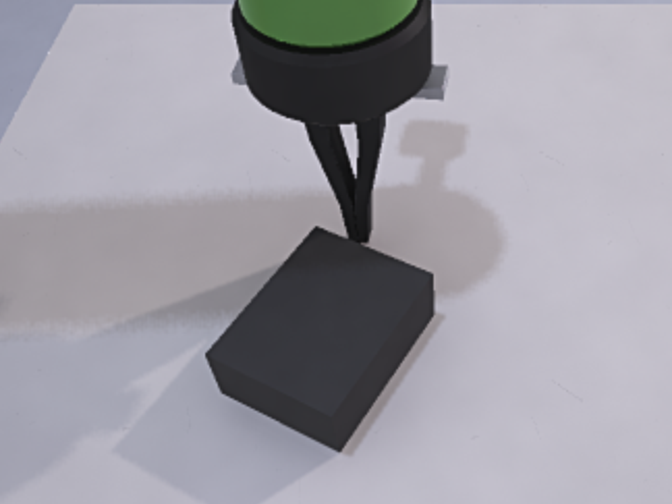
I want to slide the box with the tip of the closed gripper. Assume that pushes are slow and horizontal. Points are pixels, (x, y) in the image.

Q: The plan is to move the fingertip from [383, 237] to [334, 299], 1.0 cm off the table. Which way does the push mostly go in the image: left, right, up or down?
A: down

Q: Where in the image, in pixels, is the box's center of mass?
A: [327, 333]

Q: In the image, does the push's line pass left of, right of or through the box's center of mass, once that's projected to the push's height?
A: Left of it

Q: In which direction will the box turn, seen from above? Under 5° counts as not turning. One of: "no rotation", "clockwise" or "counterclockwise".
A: counterclockwise
